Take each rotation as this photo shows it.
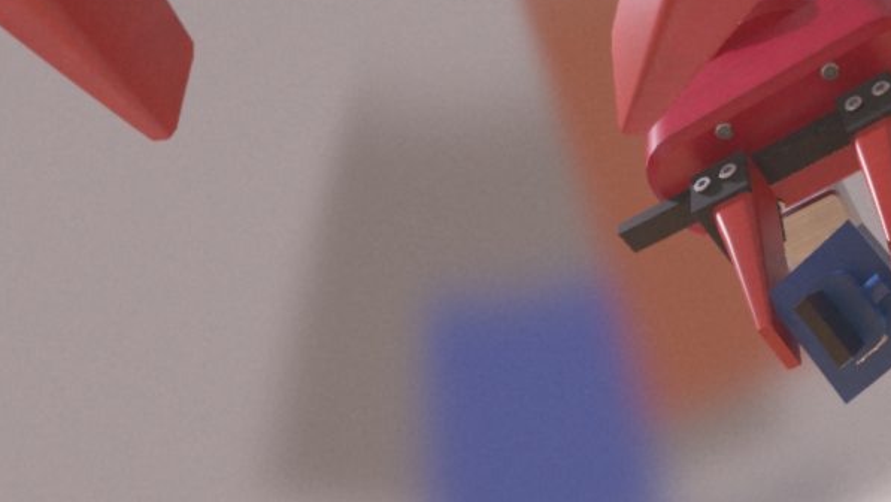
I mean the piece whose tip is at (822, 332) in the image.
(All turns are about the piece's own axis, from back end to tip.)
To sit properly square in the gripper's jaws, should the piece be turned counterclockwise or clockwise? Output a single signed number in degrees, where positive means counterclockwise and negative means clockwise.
-17
